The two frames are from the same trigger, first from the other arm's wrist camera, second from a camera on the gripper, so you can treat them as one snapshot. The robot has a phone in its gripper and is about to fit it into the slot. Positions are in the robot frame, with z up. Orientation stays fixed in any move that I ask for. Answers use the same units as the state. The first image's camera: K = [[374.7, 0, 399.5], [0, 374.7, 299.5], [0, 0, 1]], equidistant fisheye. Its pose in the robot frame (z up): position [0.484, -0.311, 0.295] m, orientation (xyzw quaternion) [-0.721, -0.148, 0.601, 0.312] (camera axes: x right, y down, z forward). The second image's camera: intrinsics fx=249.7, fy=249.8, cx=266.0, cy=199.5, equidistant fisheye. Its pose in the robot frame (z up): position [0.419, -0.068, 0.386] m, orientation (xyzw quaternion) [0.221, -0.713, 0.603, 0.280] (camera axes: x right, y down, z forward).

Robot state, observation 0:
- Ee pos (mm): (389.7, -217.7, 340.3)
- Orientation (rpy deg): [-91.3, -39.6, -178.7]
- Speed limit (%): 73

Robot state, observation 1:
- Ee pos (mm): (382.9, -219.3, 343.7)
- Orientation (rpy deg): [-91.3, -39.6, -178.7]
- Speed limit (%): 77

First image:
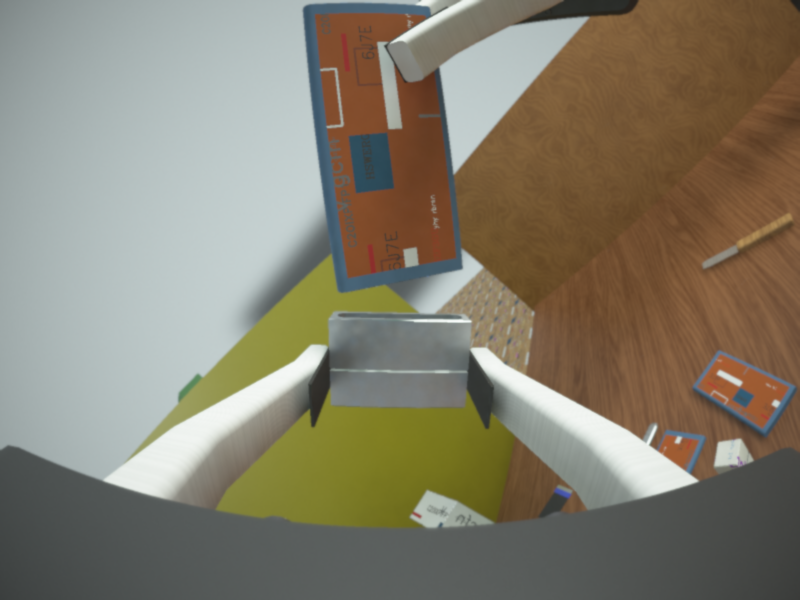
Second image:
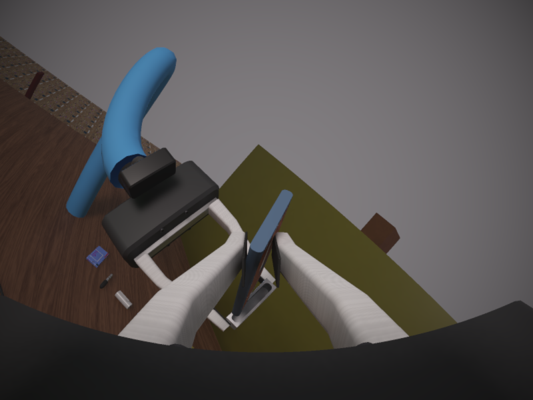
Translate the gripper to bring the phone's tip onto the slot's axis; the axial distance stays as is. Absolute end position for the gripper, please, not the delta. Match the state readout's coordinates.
(374.3, -216.0, 344.4)
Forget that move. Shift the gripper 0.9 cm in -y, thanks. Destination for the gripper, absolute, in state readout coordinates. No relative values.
(382.9, -228.3, 343.7)
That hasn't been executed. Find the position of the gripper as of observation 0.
(389.7, -217.7, 340.3)
